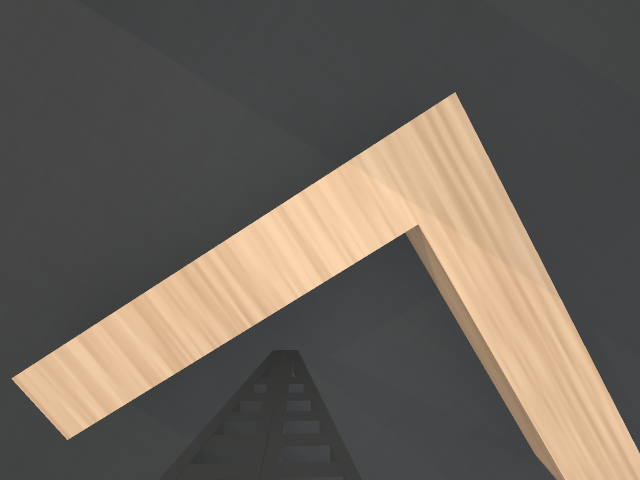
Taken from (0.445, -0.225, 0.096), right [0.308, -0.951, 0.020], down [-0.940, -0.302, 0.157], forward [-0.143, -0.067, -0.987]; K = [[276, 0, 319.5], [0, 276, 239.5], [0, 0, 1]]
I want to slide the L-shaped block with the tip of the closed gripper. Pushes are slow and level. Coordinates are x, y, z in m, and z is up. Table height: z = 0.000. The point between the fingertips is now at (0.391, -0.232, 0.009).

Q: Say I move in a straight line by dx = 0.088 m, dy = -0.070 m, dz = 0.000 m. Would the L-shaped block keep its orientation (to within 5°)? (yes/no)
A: yes

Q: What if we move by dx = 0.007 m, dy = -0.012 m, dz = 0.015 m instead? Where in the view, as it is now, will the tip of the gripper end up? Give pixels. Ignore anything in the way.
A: (327, 375)

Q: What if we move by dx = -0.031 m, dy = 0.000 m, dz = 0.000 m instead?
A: (260, 431)

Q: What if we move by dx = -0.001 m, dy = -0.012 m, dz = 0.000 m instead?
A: (317, 366)
